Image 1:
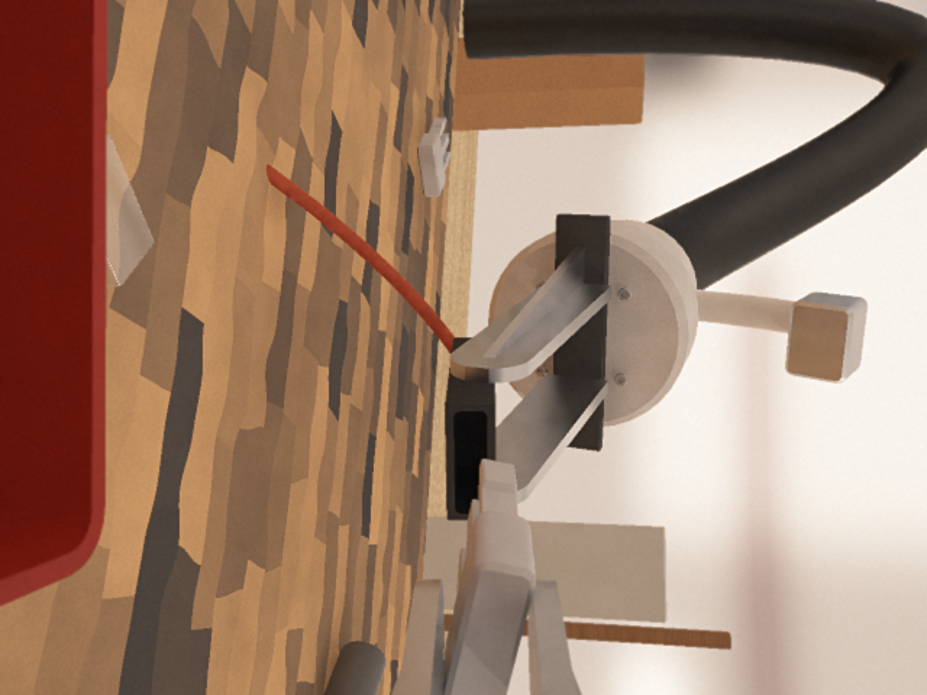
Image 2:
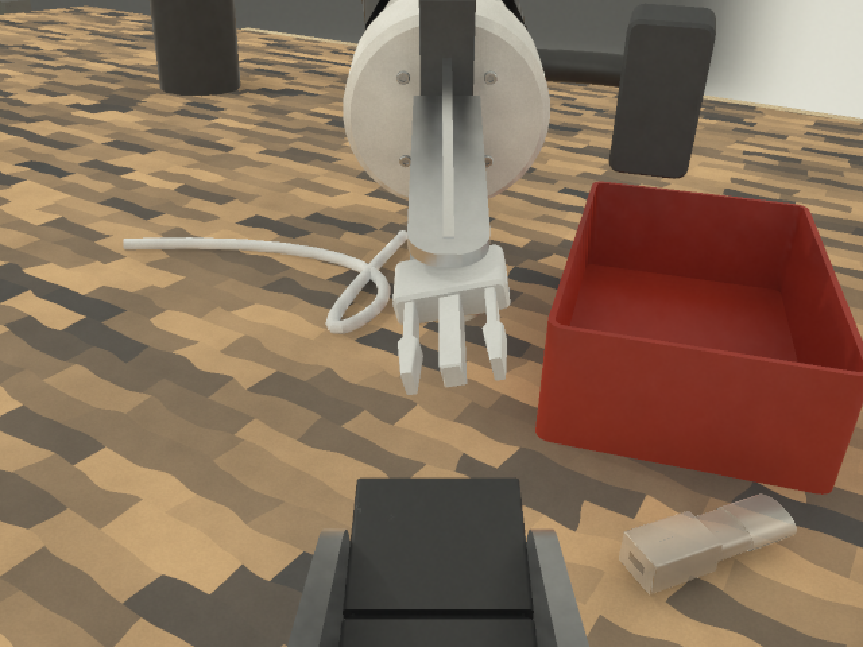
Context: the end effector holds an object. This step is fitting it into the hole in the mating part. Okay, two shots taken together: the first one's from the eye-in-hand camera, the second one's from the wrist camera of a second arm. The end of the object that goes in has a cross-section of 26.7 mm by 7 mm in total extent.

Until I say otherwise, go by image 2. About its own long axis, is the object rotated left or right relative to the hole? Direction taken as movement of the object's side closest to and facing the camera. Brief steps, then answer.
Across its tip, its midline runs from [403, 384] to [503, 368]
Matched to the hole, that would run from [402, 376] to [504, 376]
So it's rolled about 12° left
=> Left

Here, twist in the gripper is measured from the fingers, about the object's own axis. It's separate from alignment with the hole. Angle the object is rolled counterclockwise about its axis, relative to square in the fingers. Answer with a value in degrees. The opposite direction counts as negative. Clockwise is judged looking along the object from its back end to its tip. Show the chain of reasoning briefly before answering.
Across its tip, its midline runs from [403, 384] to [503, 368]
Square in the fingers, that would run from [402, 376] to [504, 376]
So it's rolled about 12° clockwise
=> -12

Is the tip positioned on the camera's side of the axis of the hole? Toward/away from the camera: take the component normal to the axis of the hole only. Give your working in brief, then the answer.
Image 2: tip at [453, 376], hole at [438, 497]
Image 1: tip at [486, 512], hole at [470, 463]
Let g be the gap along the axis, d the offset away from image 2's camera, and s the offset to the right in image 2
s ≈ 3.6 mm
In image 2 it looks 27.6 mm out along the axis: 0.77 g - 0.64 d + 0.01 s = 27.6
In image 1 it looks 3.6 mm across the axis (right is positive): -1.0 d - 0.03 s = 3.6
Solving: g = 32.7 mm, d = -3.7 mm
=> Yes
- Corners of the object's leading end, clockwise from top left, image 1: [481, 458], [514, 464], [490, 564], [458, 558]
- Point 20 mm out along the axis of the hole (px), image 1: [469, 499]
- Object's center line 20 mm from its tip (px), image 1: [486, 561]
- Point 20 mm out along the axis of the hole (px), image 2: [438, 427]
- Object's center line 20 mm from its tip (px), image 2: [451, 324]
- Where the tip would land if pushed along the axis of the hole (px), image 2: [455, 485]
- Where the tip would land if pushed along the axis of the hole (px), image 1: [485, 450]

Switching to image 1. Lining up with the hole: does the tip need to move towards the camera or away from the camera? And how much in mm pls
3.6 mm away

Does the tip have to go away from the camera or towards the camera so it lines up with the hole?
Away
